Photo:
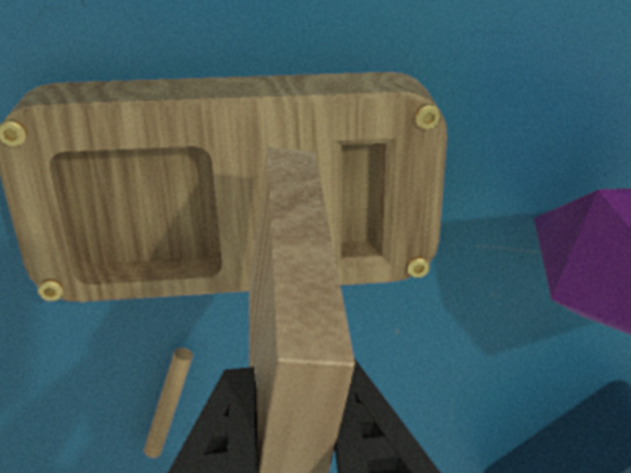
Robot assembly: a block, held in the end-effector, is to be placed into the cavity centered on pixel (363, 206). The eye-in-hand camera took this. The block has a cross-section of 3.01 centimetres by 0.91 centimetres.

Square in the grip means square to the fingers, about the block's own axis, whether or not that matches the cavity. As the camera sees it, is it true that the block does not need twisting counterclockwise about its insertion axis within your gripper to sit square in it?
No

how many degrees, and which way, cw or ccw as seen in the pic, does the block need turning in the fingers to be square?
11.0° ccw

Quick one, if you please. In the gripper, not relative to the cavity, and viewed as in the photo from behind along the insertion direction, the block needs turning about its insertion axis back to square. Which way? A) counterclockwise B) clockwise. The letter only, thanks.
A

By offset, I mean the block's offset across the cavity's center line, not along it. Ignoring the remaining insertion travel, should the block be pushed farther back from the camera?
Yes.

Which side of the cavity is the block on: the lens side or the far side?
the lens side

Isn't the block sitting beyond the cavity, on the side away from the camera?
No

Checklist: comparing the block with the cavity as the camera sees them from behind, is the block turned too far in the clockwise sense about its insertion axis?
Yes

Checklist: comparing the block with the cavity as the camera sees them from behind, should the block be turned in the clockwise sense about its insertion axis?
No

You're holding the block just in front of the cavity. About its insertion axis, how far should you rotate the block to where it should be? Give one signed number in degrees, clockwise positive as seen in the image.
-10.1°

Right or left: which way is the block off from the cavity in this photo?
It's off to the left.

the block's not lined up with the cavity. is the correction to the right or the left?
to the right
